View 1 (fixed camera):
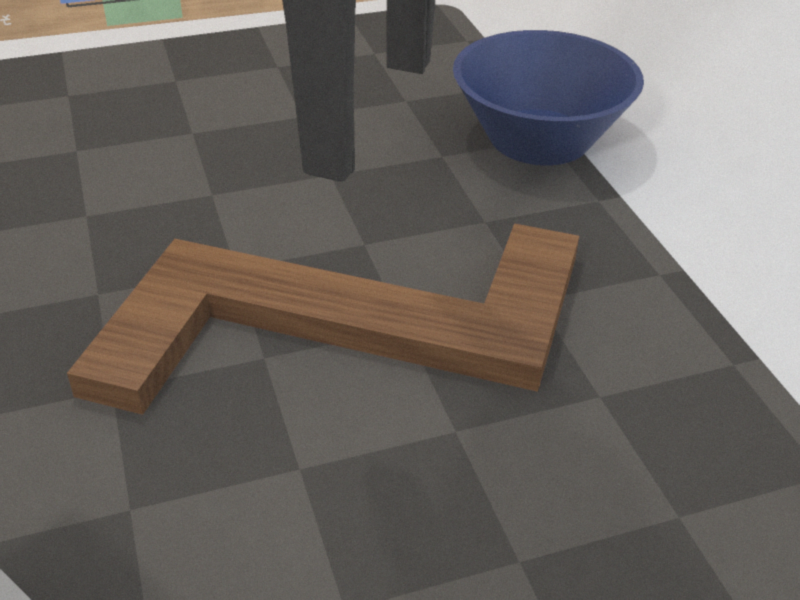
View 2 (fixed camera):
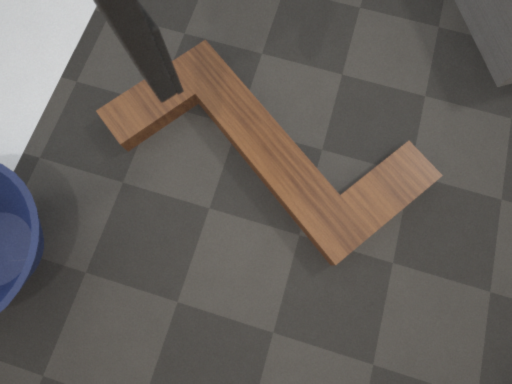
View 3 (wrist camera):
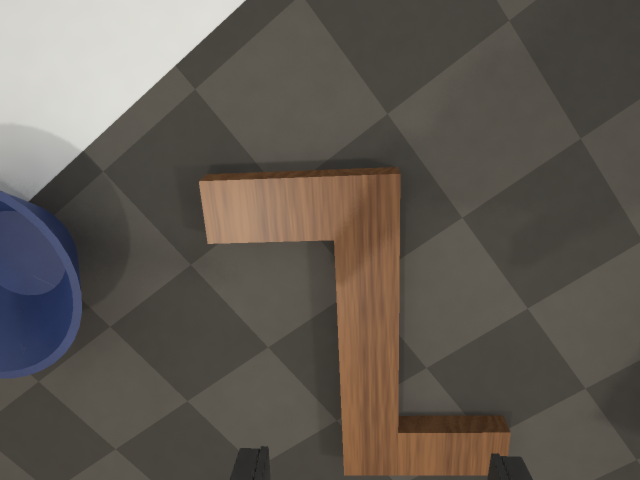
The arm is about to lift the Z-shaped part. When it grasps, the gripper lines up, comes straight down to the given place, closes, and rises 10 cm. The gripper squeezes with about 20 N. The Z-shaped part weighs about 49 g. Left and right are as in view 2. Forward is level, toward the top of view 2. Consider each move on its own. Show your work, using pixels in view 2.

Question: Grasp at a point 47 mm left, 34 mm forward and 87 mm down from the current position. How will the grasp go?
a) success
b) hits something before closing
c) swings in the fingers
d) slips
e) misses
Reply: Open fingertips: [135, 111] and [219, 60]
Their height above the table: 3 mm
Way in: a finger hits the Z-shaped part at [135, 113].
Answer: b

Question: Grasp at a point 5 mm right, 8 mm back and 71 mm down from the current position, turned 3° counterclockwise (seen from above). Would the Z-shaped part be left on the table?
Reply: Open fingertips: [217, 169] and [305, 104]
Their height above the table: 20 mm
Way in: clear.
Between the pads: nothing. They close 8 mm short of it.
Answer: Yes

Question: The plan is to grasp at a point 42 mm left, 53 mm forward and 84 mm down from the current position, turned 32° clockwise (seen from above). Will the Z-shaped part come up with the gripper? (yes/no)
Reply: Open fingertips: [136, 58] and [235, 52]
Their height above the table: 7 mm
Way in: clear.
The fingers overlap it by 5 mm from their tips.
They only catch its edge, so the first finger pushes it aside.
Answer: no

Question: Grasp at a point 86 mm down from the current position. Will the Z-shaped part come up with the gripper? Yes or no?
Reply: Open fingertips: [209, 163] and [294, 107]
Their height above the table: 5 mm
Way in: clear.
The fingers overlap it by 7 mm from their tips.
Width at the pads: 26 mm
Once gripped, the pads press on it head-on.
Weight: about 49 g
Center of mass: [264, 146], 11 mm horizontally from the middle of where it's gripped
The pads can hold that.
Answer: Yes

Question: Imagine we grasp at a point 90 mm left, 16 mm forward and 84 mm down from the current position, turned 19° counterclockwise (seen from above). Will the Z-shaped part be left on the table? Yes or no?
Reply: Open fingertips: [67, 147] and [136, 71]
Their height above the table: 7 mm
Way in: clear.
The fingers overlap it by 5 mm from their tips.
They meet a corner or a slope.
That's too steep for friction to hold.
Answer: Yes

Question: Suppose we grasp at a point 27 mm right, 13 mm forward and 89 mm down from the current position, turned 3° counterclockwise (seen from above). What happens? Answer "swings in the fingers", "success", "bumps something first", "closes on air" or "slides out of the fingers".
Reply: Open fingertips: [256, 145] and [333, 88]
Their height above the table: 2 mm
Way in: a finger hits the Z-shaped part at [263, 148].
Answer: bumps something first

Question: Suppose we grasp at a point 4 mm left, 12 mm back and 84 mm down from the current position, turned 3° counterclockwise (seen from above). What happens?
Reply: Open fingertips: [202, 184] and [286, 122]
Their height above the table: 6 mm
Way in: clear.
The fingers overlap it by 6 mm from their tips.
Width at the pads: 26 mm
Once gripped, the pads press on it head-on.
Weight: about 49 g
Center of mass: [264, 146], 4 mm horizontally from the middle of where it's gripped
The pads can hold that.
Answer: It's held firmly, and lifts cleanly.
